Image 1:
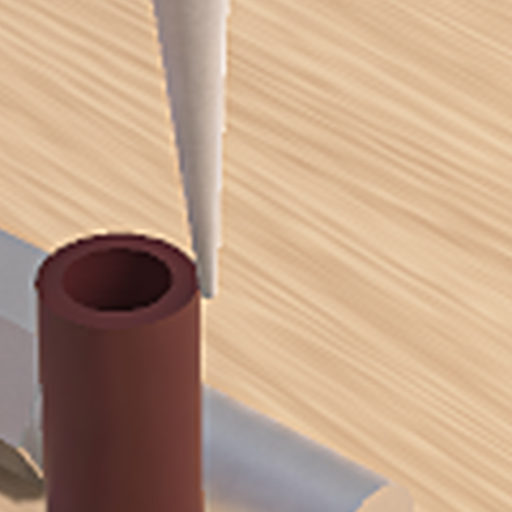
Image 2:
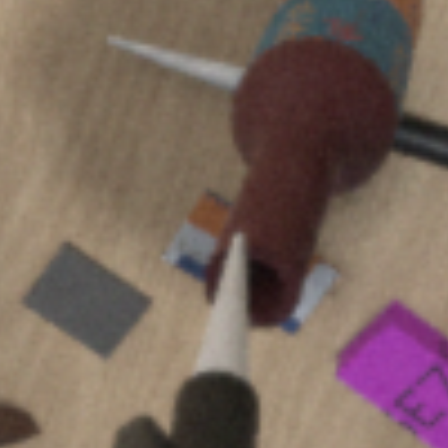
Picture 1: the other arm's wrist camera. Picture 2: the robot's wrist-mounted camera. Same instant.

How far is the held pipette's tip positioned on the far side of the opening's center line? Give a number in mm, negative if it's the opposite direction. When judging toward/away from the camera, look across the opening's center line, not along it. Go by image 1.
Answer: -3

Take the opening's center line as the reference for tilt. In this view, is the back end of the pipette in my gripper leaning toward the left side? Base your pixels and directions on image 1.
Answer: Yes

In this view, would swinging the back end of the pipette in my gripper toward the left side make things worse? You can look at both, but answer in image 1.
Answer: Yes

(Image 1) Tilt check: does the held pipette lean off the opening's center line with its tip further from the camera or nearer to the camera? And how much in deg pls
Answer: Further, 8°

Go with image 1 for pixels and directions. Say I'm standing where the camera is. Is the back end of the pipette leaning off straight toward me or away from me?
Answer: Toward

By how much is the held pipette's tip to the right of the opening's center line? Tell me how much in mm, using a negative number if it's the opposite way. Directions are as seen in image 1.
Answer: 8
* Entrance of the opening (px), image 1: (117, 279)
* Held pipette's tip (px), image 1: (208, 293)
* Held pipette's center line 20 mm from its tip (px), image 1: (197, 121)
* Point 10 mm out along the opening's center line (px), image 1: (114, 186)
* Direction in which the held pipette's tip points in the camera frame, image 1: [0.06, 0.82, 0.57]
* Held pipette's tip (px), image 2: (239, 238)
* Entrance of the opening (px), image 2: (251, 287)
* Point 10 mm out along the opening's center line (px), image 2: (238, 324)
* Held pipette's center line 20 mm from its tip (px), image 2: (230, 307)
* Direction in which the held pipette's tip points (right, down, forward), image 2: [0.10, -0.45, 0.89]
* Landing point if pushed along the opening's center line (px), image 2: (239, 237)
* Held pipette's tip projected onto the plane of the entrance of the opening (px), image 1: (208, 295)

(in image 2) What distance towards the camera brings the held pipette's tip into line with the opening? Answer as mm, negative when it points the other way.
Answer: -7

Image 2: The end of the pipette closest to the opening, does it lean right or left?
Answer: It leans left.
